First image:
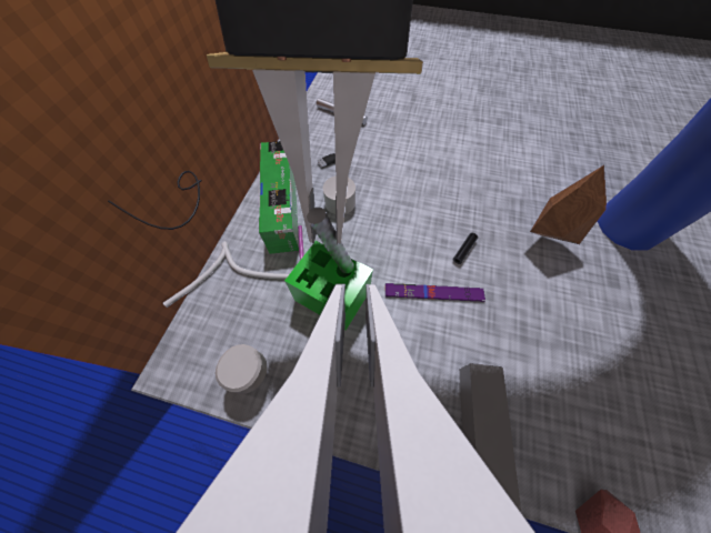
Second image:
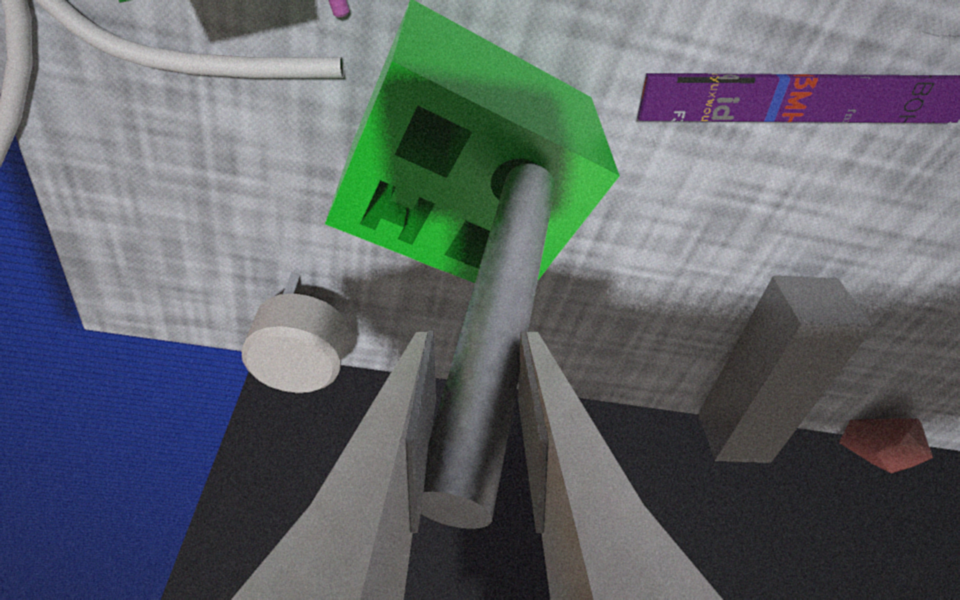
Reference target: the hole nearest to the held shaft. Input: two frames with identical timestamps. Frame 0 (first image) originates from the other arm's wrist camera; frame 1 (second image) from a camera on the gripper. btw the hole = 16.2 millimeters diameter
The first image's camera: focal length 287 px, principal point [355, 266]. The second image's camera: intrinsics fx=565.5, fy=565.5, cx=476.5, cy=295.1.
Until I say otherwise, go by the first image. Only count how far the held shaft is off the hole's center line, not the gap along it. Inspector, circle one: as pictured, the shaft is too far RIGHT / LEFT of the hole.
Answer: Right
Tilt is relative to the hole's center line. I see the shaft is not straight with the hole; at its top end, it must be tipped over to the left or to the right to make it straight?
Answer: It must be tipped to the right.
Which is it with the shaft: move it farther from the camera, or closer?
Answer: Move it closer to the camera, 1.5 mm.
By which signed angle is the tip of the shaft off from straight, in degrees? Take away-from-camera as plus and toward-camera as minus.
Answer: +4°
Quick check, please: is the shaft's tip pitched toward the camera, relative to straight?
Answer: No
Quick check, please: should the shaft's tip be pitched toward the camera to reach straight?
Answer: Yes
